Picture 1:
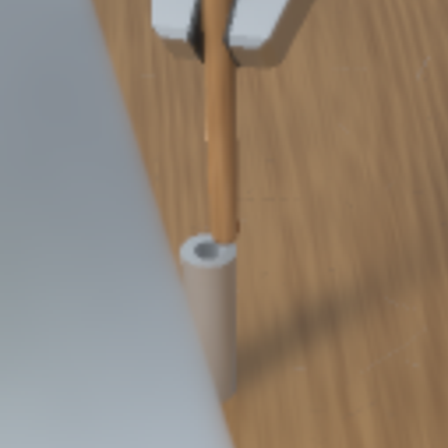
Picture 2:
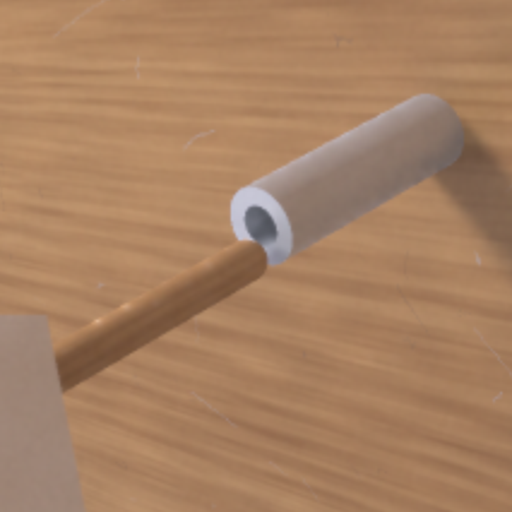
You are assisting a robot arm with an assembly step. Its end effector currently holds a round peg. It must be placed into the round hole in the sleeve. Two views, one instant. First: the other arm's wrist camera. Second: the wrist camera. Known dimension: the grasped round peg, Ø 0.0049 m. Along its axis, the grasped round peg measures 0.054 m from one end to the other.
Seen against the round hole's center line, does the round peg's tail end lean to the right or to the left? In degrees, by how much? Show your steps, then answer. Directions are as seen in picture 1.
Tip at [225, 242]
30 mm back along its center line: [220, 85]
If it were straight, that would be at [225, 89]
The difference has a component of 4.8 px to the left
At about 6.31 px/mm, that's 4.8 / 6.31 = 0.8 mm
Its tail end leans asin(0.8 / 30) = 2° that way, so its tip points to the right
Answer: left, 2 degrees
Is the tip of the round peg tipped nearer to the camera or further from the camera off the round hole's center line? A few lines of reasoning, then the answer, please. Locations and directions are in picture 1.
If it were straight, the round peg would be seen about 54° from end-on
It's seen about 57° from end-on
Its tail end leans 57 - 54 = 3° further from the camera, so its tip points nearer to the camera
Answer: nearer
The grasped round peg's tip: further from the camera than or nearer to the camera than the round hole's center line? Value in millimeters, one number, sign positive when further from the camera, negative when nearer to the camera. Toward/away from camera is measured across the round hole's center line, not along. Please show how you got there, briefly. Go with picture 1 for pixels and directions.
Picture 1: tip at [225, 242], round hole at [208, 250]
Picture 2: tip at [260, 253], round hole at [260, 226]
Let g be the gap along the axis, d the offset away from picture 1's camera, and s the offset to the right in picture 1
s ≈ 2.7 mm
In picture 1 it looks 1.2 mm out along the axis: 0.81 g + 0.59 d = 1.2
In picture 2 it looks 1.5 mm out along the axis: 0.78 g - 0.55 d + 0.3 s = 1.5
Solving: g = 1.2 mm, d = 0.4 mm
Answer: +0.4
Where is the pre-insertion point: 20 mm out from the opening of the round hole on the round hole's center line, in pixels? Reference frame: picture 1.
[208, 150]
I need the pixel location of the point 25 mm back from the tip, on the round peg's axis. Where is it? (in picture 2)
[100, 344]
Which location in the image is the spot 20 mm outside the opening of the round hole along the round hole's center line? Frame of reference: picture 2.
[129, 299]
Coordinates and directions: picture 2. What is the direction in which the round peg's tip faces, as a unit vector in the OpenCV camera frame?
[0.75, -0.43, 0.49]
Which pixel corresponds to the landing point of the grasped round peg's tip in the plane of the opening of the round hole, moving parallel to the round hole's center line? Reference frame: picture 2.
[267, 249]
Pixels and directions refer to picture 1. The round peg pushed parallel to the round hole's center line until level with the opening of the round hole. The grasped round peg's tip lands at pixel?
[225, 248]
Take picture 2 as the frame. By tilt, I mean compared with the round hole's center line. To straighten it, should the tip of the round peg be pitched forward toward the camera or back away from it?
The tip should be pitched forward toward the camera.
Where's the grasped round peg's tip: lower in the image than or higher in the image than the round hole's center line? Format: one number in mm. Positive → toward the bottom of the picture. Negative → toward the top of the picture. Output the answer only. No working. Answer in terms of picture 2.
+2.6
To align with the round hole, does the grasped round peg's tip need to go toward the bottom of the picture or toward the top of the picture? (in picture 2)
up
